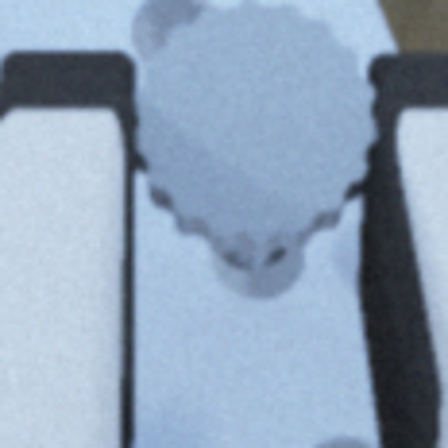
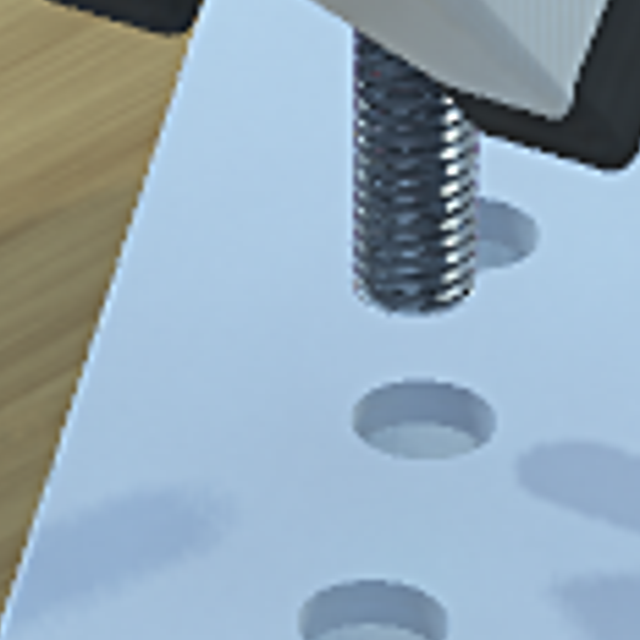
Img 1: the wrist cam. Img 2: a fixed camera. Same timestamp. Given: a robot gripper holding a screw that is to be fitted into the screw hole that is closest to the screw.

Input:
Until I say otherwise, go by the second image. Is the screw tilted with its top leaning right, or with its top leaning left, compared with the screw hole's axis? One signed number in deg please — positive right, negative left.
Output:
-1
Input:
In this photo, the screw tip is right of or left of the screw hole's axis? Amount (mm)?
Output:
left, 0.6 mm
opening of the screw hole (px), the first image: (258, 251)
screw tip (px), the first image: (251, 229)
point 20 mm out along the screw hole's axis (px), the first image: (267, 186)
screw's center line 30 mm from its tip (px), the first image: (254, 118)
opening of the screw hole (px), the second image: (423, 419)
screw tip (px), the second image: (414, 286)
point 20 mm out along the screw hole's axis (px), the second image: (436, 55)
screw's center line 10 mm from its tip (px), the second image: (416, 102)
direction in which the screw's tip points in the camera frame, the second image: [-0.03, 0.79, 0.61]
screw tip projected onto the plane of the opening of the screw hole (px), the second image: (410, 415)
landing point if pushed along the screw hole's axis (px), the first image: (248, 251)
